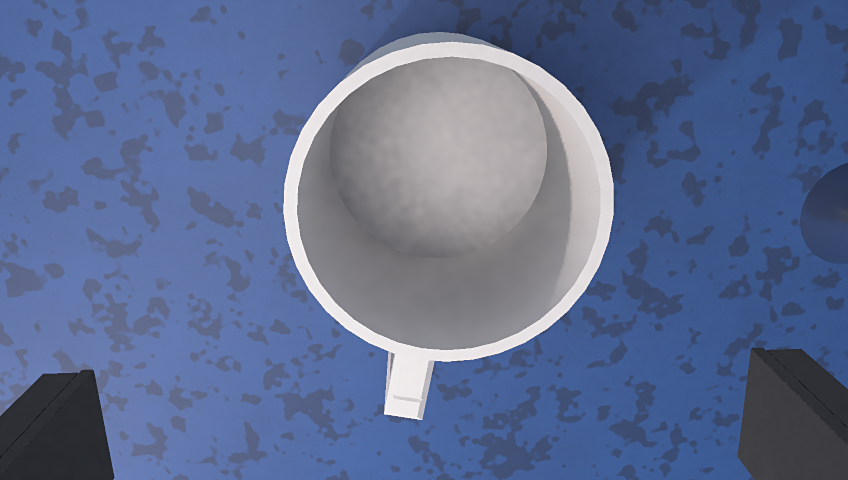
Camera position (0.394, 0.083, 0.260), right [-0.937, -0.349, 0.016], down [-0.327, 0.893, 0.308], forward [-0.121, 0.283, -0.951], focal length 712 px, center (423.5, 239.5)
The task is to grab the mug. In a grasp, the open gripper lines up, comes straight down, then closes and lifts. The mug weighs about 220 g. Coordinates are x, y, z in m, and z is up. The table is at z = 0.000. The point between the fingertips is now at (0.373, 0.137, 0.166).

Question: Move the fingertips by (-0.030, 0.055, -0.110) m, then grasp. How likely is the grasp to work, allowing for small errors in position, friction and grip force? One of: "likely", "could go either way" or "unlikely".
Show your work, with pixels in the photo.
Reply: Open fingertips: (299, 402) and (595, 392)
Their height above the table: 0.057 m
Way in: clear.
The fingers overlap it by 0.013 m from their tips.
Width at the pads: 0.012 m
Once gripped, the pads press on it head-on.
Weight: about 220 g
Center of mass: (438, 190), 0.060 m horizontally from the middle of where it's gripped
The pads can hold that.
Answer: likely

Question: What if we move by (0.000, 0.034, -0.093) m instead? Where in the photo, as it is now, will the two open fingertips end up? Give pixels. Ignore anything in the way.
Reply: (212, 340) and (545, 329)

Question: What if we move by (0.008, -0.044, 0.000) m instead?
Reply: (118, 132) and (845, 110)
